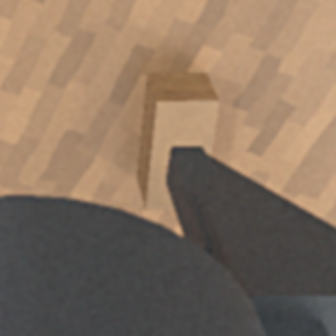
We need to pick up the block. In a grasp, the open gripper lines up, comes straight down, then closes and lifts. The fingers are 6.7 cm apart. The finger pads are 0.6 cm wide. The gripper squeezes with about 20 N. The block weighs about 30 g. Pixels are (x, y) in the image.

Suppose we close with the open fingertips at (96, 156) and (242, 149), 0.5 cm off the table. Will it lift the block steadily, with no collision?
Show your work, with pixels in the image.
Way in: clear.
The fingers overlap it by 1.7 cm from their tips.
Width at the pads: 2.5 cm
Once gripped, the pads press on it head-on.
Weight: about 30 g
Center of mass: (175, 142), 1.1 cm horizontally from the middle of where it's gripped
The pads can hold that.
Answer: Yes.
